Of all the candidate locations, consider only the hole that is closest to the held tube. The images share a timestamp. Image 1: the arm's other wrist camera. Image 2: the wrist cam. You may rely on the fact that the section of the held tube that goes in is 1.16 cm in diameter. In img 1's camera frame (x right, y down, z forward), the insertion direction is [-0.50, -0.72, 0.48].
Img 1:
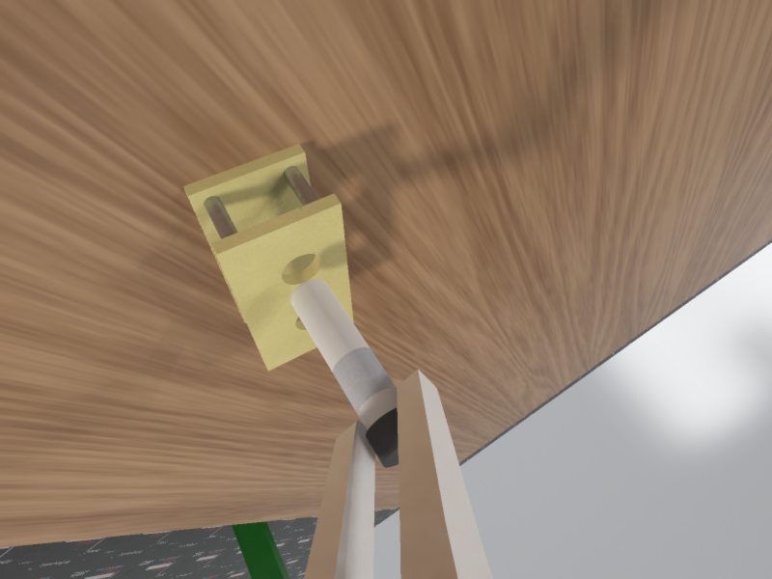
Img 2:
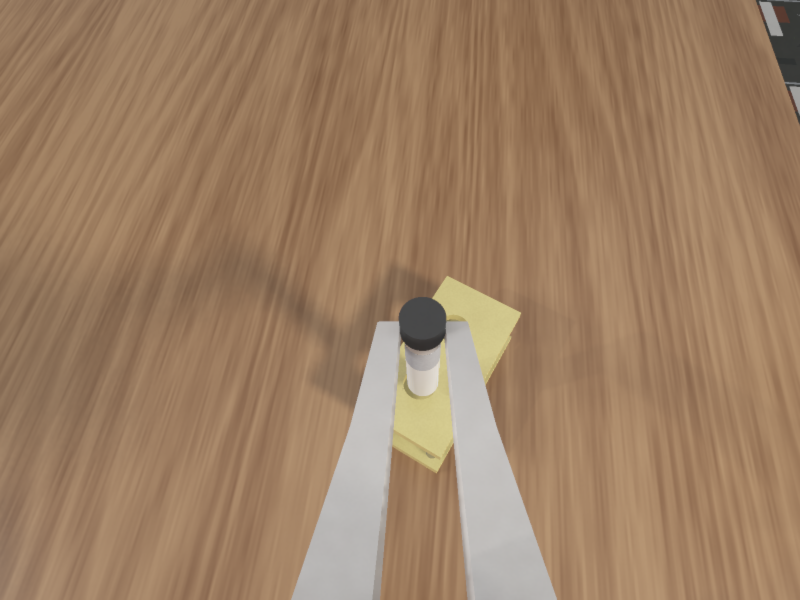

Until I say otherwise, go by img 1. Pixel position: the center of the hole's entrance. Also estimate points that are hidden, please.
[302, 269]

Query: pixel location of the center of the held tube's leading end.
[308, 292]

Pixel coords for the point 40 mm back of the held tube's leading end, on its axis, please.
[379, 404]

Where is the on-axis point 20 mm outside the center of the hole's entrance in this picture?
[331, 319]

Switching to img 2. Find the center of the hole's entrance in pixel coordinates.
[419, 383]

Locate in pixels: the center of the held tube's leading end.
[422, 382]

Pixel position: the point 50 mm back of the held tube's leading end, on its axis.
[422, 323]

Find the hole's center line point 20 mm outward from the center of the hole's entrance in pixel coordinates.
[421, 364]

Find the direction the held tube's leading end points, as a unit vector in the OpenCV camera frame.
[0.04, 0.48, 0.87]

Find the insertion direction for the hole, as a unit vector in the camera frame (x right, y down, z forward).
[0.00, 0.49, 0.87]

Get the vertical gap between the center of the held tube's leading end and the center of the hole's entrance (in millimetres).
10 mm

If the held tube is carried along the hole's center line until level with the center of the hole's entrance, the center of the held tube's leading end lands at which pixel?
[422, 391]

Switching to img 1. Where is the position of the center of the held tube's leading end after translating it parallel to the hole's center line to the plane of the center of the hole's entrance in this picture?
[294, 268]

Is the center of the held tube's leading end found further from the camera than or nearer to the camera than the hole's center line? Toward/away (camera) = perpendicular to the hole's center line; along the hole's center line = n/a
Nearer

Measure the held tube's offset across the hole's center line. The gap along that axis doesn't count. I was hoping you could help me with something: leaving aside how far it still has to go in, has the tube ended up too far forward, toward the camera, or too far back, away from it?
forward

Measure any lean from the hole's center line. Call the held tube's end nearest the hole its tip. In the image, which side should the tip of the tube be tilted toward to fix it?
Right

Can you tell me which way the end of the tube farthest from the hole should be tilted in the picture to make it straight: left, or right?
Left

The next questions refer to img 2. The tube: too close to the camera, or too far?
Too close
